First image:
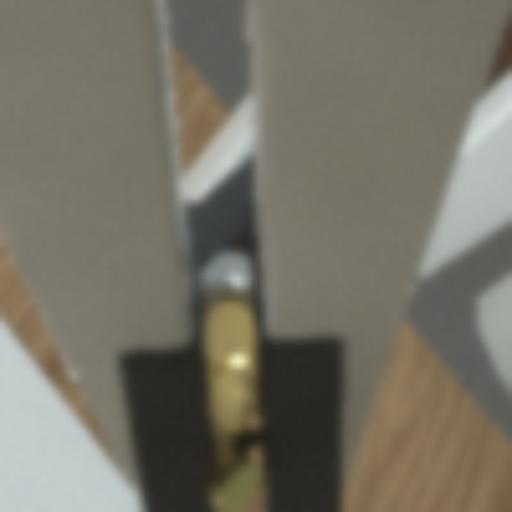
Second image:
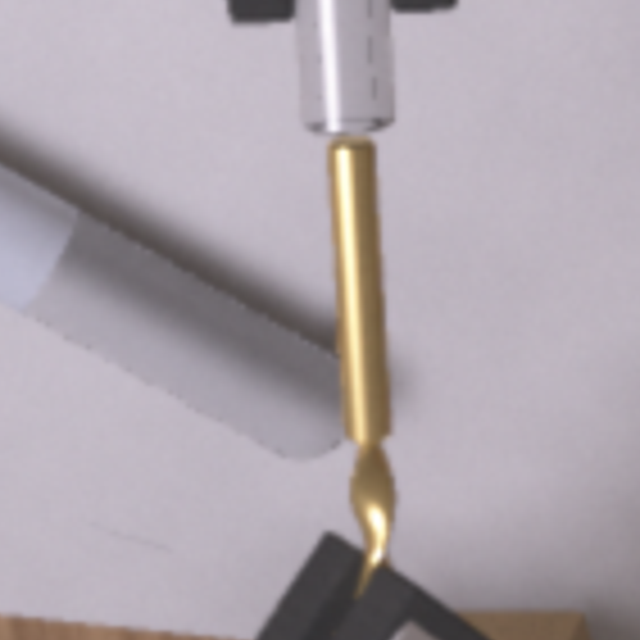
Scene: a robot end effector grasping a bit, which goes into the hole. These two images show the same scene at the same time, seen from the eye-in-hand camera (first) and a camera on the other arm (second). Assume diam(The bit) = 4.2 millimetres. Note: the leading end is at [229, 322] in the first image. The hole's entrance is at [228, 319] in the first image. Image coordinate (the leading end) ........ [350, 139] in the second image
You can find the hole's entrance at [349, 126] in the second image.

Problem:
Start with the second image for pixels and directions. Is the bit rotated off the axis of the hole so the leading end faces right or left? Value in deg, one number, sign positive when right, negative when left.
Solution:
0
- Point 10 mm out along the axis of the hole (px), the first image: [229, 340]
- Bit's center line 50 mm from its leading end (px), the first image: [237, 457]
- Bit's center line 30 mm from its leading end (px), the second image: [371, 479]
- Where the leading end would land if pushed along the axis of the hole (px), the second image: [350, 126]
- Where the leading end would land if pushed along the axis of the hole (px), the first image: [229, 319]
